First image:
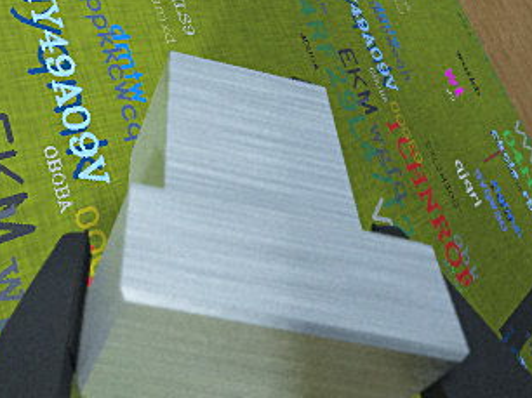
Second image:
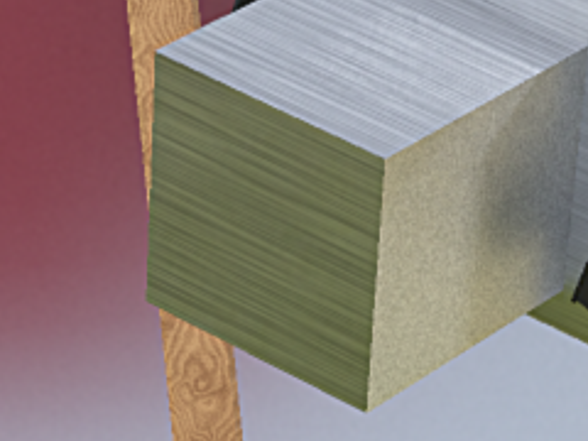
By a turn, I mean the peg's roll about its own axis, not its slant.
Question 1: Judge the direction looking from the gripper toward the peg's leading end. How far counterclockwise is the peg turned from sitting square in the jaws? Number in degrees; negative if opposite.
-18
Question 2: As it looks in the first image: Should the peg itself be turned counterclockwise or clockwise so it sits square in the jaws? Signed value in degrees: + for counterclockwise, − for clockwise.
18
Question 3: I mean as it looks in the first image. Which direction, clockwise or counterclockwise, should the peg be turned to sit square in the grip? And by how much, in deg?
counterclockwise, 18°
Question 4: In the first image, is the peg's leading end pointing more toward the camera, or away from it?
away
